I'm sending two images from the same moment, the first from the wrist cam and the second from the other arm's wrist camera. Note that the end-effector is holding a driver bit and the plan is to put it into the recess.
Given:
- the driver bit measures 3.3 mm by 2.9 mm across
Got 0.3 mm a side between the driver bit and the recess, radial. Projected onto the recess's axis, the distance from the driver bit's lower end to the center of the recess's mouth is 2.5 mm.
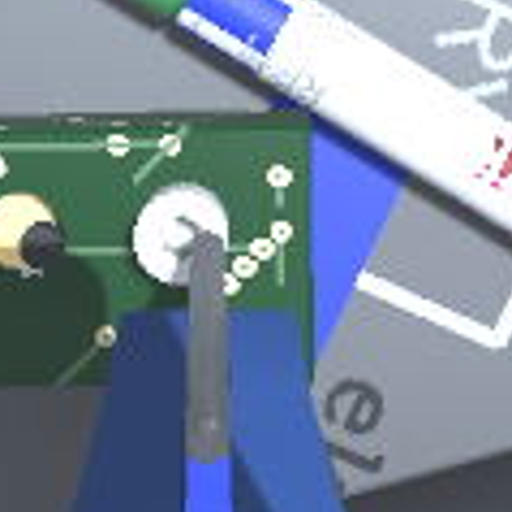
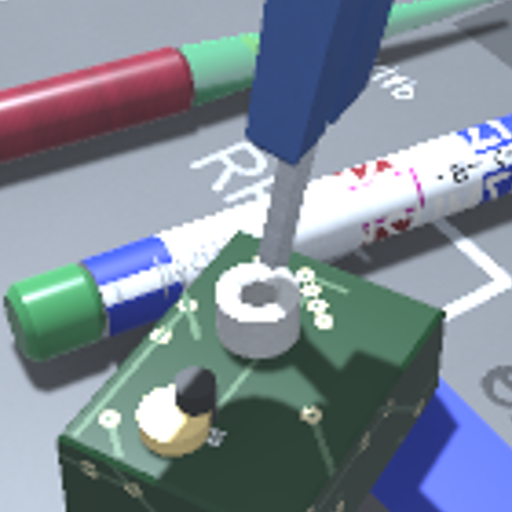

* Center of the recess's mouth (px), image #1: [181, 239]
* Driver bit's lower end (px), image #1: [208, 246]
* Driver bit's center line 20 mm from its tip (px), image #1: [208, 346]
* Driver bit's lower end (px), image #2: [272, 259]
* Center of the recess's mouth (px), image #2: [258, 291]
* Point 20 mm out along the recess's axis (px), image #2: [257, 130]
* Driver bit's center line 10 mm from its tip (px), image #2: [289, 187]
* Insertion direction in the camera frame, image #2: [-0.02, 0.72, 0.70]
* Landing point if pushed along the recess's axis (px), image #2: [272, 277]
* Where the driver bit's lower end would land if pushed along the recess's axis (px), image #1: [208, 241]
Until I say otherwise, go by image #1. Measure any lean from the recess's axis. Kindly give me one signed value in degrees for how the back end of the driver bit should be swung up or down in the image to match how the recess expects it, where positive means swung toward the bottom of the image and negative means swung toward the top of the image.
-10°
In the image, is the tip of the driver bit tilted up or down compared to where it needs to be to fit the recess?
up
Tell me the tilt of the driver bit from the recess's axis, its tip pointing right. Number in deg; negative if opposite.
-1
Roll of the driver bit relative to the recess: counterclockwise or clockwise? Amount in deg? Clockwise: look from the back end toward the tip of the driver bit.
Clockwise, 1°
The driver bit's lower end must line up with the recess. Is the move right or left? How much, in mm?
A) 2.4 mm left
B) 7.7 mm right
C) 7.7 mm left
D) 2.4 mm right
A
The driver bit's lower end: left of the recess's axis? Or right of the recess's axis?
Right
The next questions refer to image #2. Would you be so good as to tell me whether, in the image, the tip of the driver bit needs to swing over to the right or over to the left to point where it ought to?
It needs to swing 9° over to the right.
